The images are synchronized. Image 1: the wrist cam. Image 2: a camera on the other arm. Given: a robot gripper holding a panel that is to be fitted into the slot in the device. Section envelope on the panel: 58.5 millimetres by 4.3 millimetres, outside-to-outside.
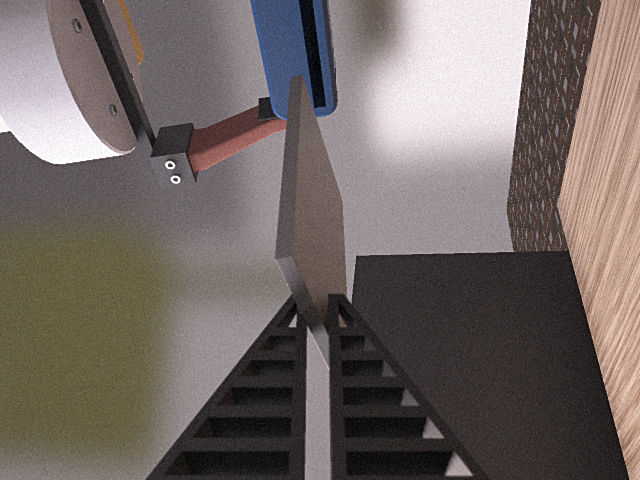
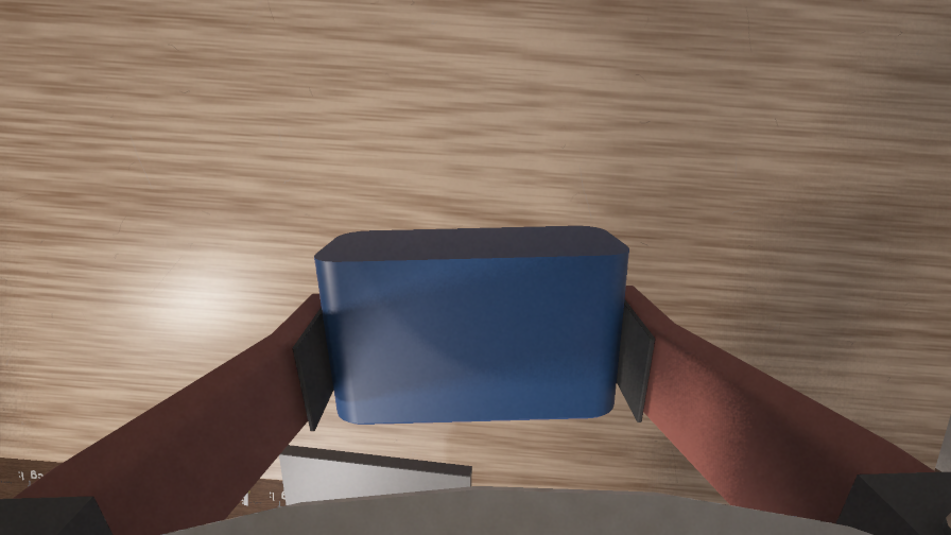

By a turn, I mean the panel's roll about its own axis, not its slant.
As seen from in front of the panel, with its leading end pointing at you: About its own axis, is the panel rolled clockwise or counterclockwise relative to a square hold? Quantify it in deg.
clockwise, 16°

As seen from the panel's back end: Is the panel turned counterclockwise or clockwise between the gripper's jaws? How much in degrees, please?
counterclockwise, 16°
